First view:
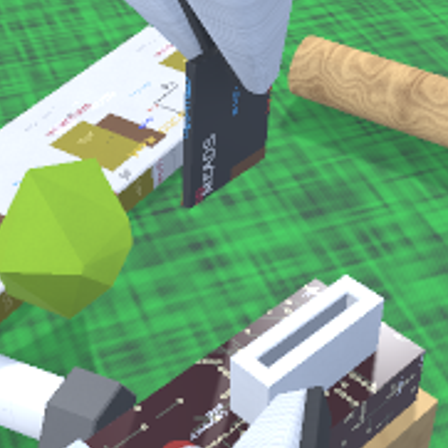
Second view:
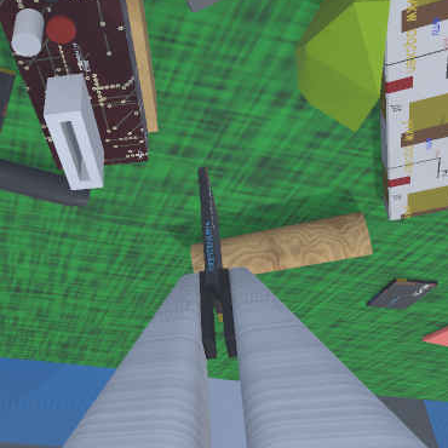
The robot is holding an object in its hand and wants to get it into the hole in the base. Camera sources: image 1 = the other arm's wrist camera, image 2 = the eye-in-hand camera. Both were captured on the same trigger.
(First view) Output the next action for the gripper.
Tilt the object's rear end 3° to the left, pivoting on its leading end. Roll it 6° clockwise, as seen from its rear end. Move the object 17.2 mm to the right and 32.1 mm toward the viewer. Then push it straight in.
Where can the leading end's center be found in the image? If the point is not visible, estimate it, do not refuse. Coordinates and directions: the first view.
[224, 181]
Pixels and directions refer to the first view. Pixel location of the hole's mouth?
[309, 327]
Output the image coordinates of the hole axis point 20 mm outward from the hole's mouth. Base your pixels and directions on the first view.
[315, 244]
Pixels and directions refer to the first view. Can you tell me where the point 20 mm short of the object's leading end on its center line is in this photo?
[230, 96]
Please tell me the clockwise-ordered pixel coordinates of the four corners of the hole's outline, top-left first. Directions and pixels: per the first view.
[256, 358], [347, 291], [359, 298], [268, 366]
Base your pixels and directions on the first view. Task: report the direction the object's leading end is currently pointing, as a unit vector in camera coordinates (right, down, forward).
[-0.06, 0.76, 0.64]
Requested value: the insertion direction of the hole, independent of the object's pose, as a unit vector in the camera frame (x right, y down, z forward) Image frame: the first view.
[-0.01, 0.75, 0.66]
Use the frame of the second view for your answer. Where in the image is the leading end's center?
[208, 192]
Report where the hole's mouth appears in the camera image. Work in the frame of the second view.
[75, 154]
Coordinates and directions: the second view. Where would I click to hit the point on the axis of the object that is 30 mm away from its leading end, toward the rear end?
[216, 296]
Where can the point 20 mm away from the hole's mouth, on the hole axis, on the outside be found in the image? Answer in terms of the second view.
[71, 214]
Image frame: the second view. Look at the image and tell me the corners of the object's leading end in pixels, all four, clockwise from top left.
[197, 167], [206, 166], [218, 215], [210, 215]
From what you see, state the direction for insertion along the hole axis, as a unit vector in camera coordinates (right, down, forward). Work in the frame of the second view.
[0.03, -0.81, 0.58]
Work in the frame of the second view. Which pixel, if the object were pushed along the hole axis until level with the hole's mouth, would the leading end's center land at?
[205, 168]
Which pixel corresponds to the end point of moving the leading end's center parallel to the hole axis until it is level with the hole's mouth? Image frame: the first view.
[224, 214]
